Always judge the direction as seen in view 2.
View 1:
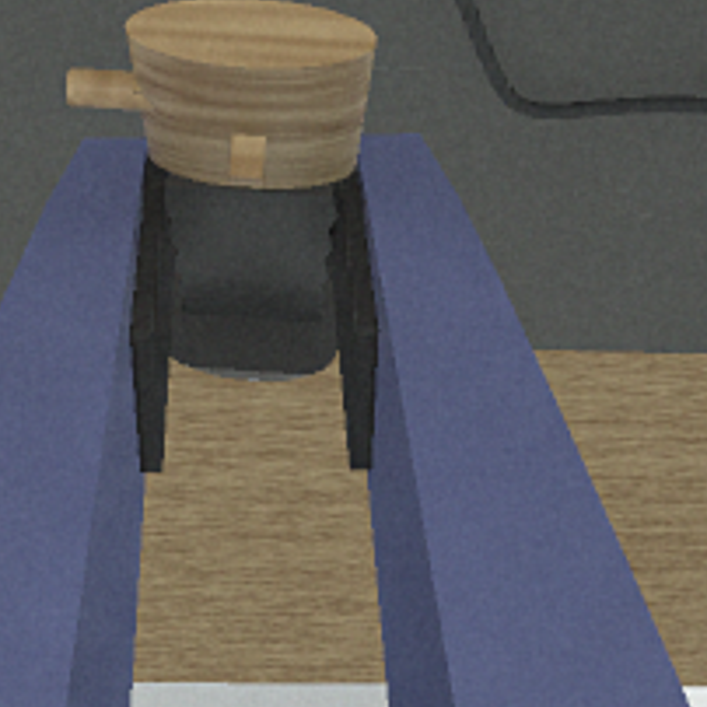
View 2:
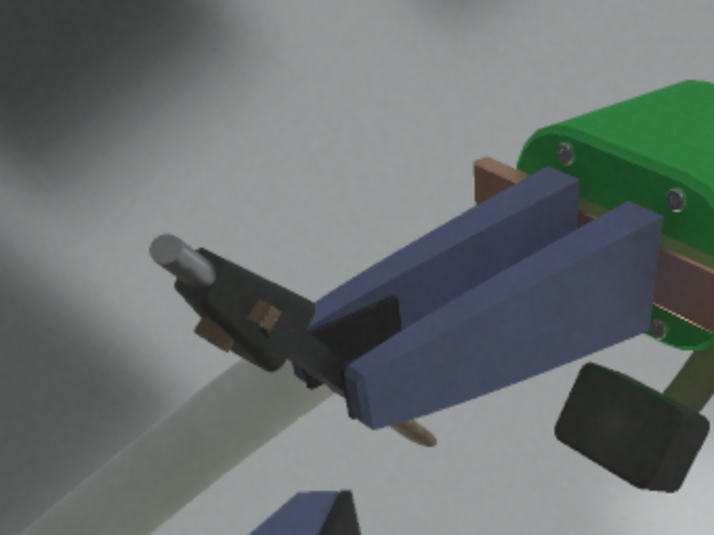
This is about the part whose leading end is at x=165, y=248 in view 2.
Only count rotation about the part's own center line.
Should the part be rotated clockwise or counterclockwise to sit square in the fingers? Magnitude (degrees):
clockwise, 5°

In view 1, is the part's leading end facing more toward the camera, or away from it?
away
